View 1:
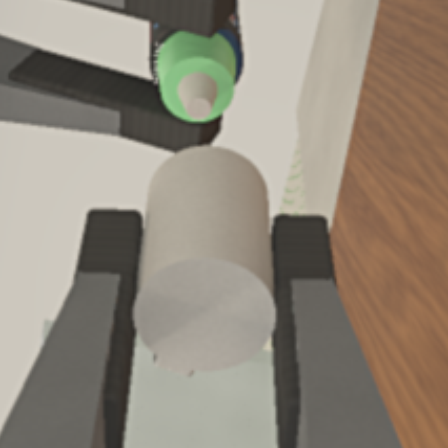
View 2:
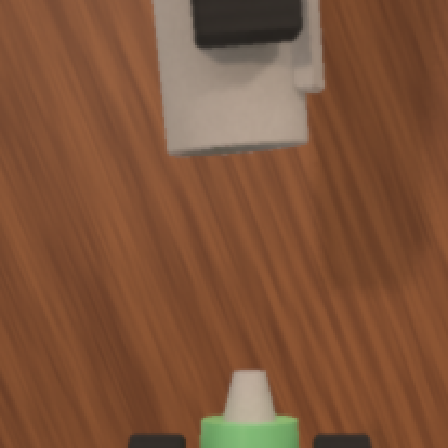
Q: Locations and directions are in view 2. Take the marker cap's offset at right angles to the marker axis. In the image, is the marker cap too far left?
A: Yes
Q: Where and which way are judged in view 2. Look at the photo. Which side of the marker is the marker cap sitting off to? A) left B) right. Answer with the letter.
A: A
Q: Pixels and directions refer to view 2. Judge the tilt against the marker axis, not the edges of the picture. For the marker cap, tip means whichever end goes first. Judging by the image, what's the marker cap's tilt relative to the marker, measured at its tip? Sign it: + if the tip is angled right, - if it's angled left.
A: 5°
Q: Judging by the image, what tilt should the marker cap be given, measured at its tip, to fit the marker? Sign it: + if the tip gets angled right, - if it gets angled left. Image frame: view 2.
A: -5°
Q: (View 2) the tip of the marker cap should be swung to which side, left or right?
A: left
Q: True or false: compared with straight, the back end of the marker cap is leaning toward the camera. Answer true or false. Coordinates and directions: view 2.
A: true
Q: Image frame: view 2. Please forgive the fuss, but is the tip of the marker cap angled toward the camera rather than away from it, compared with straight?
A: No
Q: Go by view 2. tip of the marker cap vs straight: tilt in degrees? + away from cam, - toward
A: +3°
